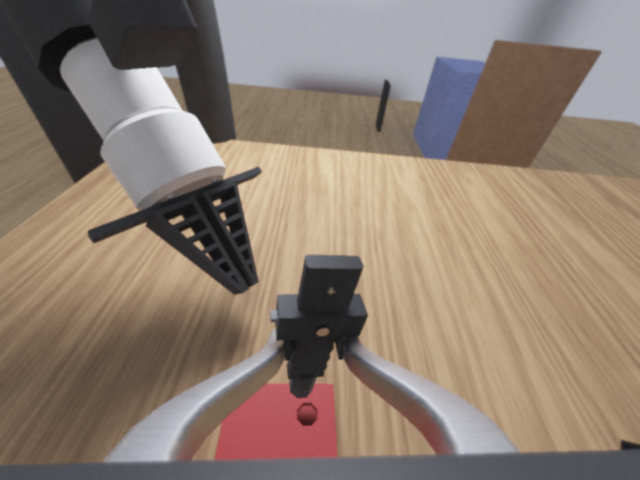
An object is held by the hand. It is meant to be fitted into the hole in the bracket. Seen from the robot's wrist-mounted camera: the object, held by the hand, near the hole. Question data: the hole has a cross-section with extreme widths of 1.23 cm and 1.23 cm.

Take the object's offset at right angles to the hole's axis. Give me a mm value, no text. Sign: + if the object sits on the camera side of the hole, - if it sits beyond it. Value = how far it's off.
-2.0
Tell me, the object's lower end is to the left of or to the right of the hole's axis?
left
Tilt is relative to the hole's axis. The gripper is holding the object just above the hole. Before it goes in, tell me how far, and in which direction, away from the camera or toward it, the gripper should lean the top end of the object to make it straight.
6 degrees, toward the camera
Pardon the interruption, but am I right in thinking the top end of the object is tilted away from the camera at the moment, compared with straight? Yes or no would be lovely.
Yes
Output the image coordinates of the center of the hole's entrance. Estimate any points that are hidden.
(307, 414)
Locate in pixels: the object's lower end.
(300, 387)
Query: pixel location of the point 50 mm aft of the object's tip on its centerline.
(316, 329)
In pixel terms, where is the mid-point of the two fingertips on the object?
(313, 336)
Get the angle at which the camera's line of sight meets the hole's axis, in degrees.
16°
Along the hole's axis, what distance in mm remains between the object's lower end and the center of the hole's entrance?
35.7 mm
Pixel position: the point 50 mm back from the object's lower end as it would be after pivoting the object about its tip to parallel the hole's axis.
(304, 338)
